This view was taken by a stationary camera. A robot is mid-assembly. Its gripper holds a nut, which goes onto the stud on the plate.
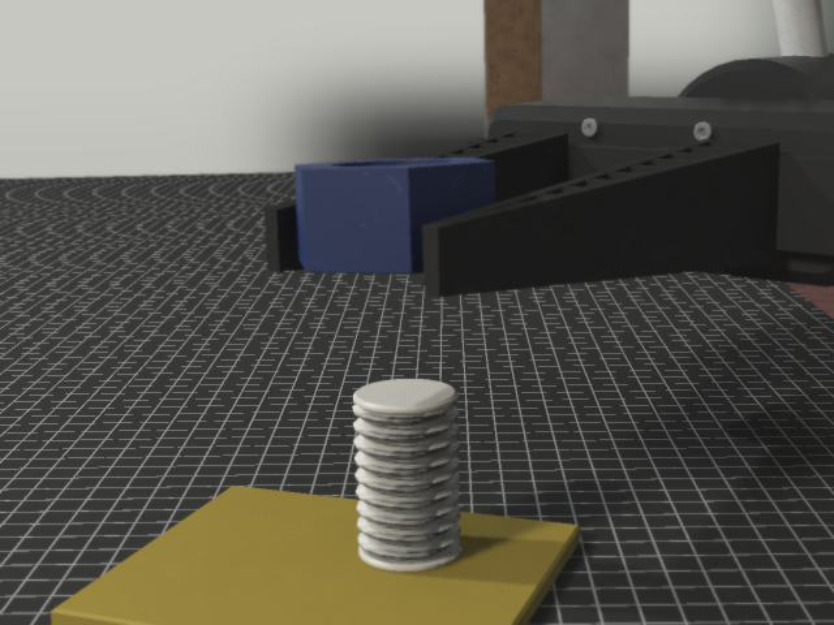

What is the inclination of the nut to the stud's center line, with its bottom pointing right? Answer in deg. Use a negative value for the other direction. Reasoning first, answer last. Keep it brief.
Bottom at (395, 261)
20 mm back along its center line: (391, 164)
If it were straight, that would be at (392, 165)
The difference has a component of 0.7 px left
At about 4.88 px/mm, that's 0.7 / 4.88 = 0.1 mm
Its top leans asin(0.1 / 20) = 0° that way
=> 0
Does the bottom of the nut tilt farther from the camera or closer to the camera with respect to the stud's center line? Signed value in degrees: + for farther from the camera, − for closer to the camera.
-3
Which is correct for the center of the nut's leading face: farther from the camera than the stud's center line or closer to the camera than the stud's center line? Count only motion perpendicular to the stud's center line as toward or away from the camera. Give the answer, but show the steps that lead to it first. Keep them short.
Bottom at (395, 261), stud at (405, 391)
Gap along the axis ≈ 30.9 mm
Pushed straight on, it lands at (399, 403)
Its miss has a component of 11.8 px closer to the camera
Scale that way ≈ 1.3 px/mm
Offset = 11.8 / 1.3 = 9.1 mm
=> closer
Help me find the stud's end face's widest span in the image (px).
99 px
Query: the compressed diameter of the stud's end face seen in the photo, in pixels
27 px
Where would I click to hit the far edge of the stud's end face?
(404, 378)
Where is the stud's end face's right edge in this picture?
(454, 390)
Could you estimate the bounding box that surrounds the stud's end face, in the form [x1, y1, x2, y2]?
[355, 378, 454, 406]
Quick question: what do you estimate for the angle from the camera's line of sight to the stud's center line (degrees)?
74°
